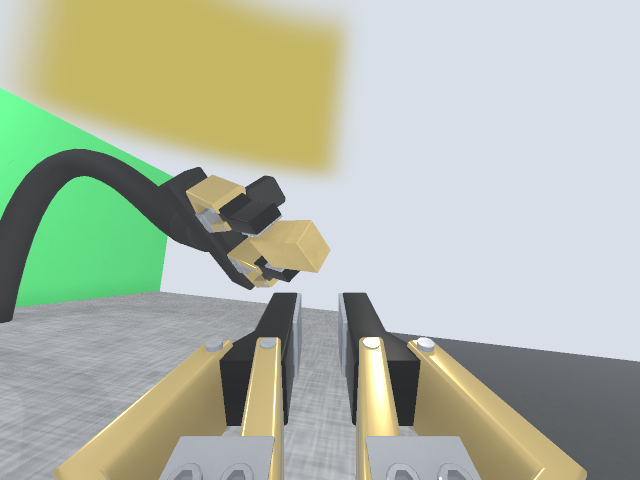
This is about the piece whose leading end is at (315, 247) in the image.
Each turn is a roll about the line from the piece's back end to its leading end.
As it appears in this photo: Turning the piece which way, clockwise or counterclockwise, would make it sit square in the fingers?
clockwise
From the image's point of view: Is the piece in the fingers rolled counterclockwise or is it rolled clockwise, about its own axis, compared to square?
counterclockwise
